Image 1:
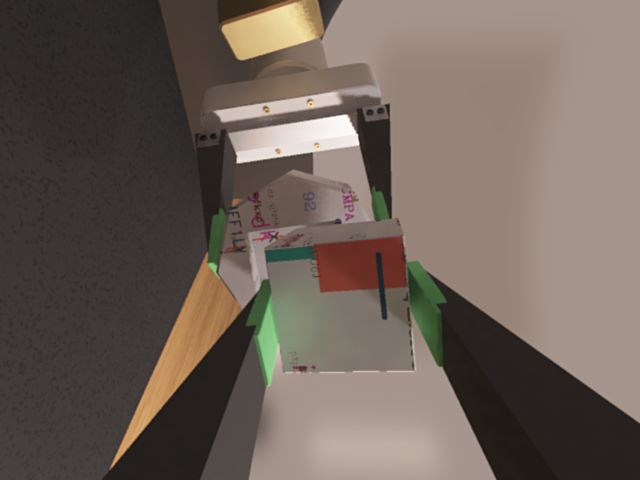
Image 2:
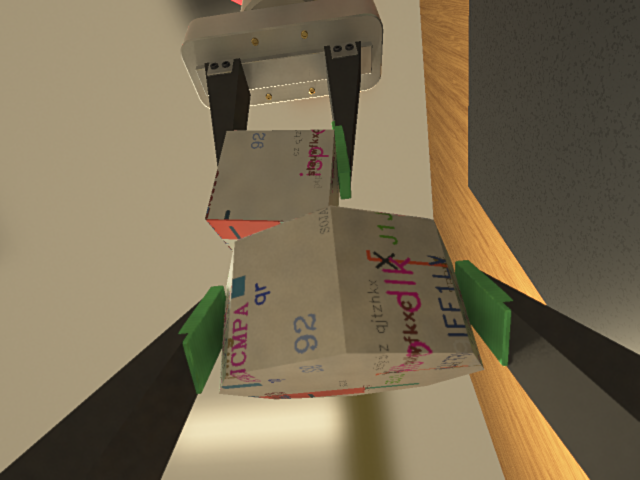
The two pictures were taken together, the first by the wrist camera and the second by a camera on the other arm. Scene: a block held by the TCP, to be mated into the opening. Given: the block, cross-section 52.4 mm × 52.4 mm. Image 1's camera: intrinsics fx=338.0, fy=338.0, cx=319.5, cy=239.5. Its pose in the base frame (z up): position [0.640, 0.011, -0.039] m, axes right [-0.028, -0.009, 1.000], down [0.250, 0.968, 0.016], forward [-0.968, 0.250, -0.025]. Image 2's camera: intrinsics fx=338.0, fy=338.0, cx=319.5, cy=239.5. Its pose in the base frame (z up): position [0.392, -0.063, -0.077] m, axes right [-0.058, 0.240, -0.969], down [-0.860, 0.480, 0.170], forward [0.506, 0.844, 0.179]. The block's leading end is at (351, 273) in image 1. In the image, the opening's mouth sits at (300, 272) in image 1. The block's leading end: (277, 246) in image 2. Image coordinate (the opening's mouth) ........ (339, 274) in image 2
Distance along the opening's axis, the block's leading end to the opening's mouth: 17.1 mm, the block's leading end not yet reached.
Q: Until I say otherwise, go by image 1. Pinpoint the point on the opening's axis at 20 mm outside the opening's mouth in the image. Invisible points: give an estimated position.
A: (297, 285)
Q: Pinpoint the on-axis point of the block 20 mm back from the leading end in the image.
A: (347, 285)
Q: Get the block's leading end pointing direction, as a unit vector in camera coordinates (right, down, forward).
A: [0.18, -0.18, 0.97]
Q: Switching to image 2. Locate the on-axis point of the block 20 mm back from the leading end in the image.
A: (282, 210)
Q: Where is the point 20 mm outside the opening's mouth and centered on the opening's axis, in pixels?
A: (335, 237)
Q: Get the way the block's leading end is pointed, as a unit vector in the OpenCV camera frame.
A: [-0.08, 0.90, -0.42]
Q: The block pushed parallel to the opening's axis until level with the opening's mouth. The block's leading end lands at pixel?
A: (278, 279)
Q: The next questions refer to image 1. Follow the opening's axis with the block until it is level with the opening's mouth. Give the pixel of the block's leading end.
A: (348, 262)
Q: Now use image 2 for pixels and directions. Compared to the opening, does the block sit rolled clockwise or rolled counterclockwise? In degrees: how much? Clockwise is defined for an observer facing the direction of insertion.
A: 1° clockwise
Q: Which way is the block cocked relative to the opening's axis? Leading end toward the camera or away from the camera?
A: away
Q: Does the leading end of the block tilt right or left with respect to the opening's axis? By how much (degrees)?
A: 8° left
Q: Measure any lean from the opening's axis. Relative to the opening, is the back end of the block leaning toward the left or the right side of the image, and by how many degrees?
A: Toward the right side, 8 degrees
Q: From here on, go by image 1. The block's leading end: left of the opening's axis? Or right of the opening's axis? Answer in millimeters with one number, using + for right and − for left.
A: 27.8
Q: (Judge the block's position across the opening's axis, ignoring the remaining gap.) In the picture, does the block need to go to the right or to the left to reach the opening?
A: It needs to go to the left.
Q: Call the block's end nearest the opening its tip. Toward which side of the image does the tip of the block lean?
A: Right
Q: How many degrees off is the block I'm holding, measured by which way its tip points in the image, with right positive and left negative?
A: 10°
